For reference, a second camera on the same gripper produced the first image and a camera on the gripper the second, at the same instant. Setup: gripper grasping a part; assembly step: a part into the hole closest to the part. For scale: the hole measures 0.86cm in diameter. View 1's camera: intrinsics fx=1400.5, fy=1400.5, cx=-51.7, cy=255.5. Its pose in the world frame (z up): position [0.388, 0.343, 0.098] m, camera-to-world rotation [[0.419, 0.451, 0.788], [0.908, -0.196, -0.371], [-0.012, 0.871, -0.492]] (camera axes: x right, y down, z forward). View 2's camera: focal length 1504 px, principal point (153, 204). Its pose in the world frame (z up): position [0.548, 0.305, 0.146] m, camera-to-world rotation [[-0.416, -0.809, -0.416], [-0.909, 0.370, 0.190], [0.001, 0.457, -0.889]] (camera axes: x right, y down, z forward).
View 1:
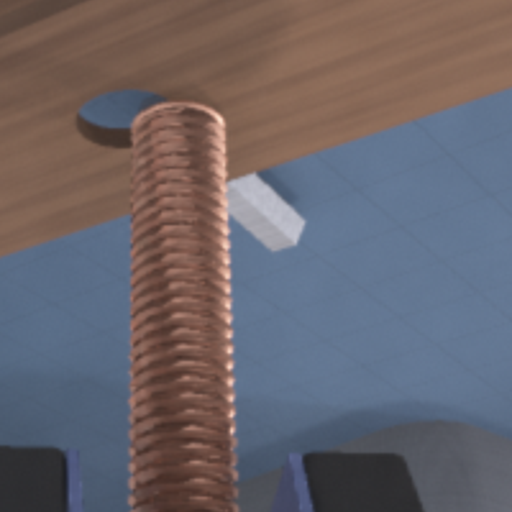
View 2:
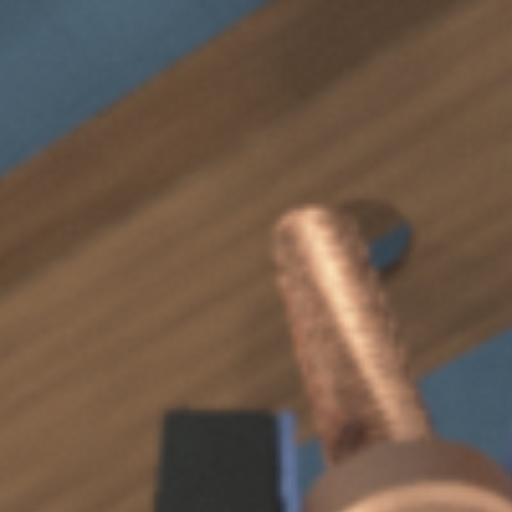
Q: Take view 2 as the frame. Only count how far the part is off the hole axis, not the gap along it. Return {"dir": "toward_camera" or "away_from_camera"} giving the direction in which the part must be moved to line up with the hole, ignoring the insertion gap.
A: {"dir": "away_from_camera"}
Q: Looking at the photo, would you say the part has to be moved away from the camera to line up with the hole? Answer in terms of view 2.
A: Yes
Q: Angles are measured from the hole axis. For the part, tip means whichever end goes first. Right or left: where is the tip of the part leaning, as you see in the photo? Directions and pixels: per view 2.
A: left
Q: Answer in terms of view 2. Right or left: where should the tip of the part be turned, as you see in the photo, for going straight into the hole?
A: right
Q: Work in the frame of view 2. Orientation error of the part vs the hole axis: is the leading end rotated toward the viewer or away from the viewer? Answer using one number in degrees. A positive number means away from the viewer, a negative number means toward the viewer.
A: -1
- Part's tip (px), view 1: (177, 125)
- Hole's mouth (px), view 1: (126, 119)
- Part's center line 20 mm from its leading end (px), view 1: (180, 337)
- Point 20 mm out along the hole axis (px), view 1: (139, 332)
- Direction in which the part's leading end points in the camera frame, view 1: [0.07, -0.87, 0.49]
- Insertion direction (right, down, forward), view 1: [0.01, -0.87, 0.49]
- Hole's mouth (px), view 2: (364, 242)
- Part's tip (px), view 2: (315, 242)
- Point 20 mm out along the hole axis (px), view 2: (397, 368)
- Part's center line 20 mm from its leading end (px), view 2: (355, 368)
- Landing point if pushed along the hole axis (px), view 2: (314, 240)
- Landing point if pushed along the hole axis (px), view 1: (177, 121)
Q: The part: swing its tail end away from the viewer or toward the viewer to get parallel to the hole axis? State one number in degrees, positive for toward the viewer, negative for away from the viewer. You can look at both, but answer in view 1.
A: -1
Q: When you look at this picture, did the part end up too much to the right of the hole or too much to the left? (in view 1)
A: right
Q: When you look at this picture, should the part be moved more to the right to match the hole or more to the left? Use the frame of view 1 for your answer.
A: left
